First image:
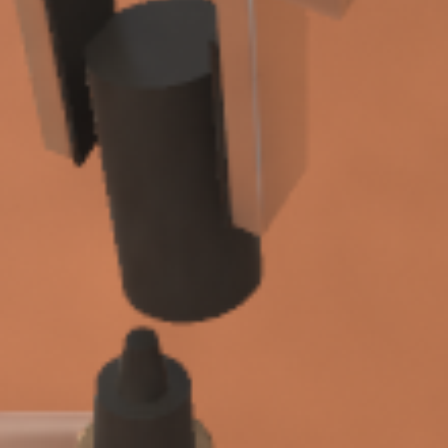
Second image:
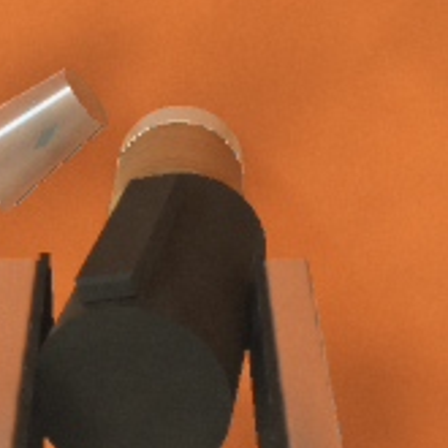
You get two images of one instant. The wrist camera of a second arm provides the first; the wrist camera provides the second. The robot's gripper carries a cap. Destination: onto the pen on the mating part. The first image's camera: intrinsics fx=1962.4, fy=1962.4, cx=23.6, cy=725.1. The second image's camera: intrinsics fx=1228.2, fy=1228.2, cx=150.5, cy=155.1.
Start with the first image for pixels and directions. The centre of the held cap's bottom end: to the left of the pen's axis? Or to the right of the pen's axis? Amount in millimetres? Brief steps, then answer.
Leading end at [192, 278], pen at [141, 338]
Gap along the axis ≈ 3.7 mm
Pushed straight on, it lands at [192, 301]
Its miss has a component of 51.0 px right
Scale that way ≈ 8.08 px/mm
Offset = 51.0 / 8.08 = 6.3 mm
=> 6.3 mm right
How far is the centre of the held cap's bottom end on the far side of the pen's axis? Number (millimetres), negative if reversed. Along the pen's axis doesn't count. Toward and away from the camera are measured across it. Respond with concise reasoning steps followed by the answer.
The first image: leading end at [192, 278], pen at [141, 338]
The second image: leading end at [187, 246], pen at [168, 302]
Let g be the gap along the axis, d the offset away from the first image's camera, and s the offset to the right in the first image
s ≈ 6.3 mm
In the first image it looks 7.0 mm out along the axis: 0.72 g + 0.69 d - 0.01 s = 7.0
In the second image it looks -6.3 mm out along the axis: 0.44 g - 0.74 d - 0.51 s = -6.3
Solving: g = 3.7 mm, d = 6.4 mm
=> 6.4
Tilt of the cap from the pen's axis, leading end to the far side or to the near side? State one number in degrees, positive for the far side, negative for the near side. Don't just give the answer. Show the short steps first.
If it were straight, the cap would be seen about 48° from end-on
It's seen about 51° from end-on
Its tail end leans 51 - 48 = 3° to the far side, so its leading end points to the near side
=> -3
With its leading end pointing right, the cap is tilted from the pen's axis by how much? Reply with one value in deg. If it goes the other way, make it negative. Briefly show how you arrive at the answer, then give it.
Leading end at [192, 278]
30 mm back along its center line: [164, 65]
If it were straight, that would be at [193, 72]
The difference has a component of 29.2 px left
At about 9.02 px/mm, that's 29.2 / 9.02 = 3.2 mm
Its tail end leans asin(3.2 / 30) = 6° that way, so its leading end points right
=> 6
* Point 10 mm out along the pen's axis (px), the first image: [140, 276]
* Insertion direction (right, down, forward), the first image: [0.07, 0.58, 0.81]
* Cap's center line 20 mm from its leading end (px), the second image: [156, 329]
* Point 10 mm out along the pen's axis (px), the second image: [164, 343]
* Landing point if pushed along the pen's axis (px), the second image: [188, 233]
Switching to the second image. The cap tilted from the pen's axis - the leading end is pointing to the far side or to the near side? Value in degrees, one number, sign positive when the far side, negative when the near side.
-1
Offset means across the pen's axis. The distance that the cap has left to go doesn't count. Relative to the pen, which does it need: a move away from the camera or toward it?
away
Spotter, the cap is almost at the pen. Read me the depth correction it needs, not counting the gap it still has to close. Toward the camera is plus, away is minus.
-8.8 mm
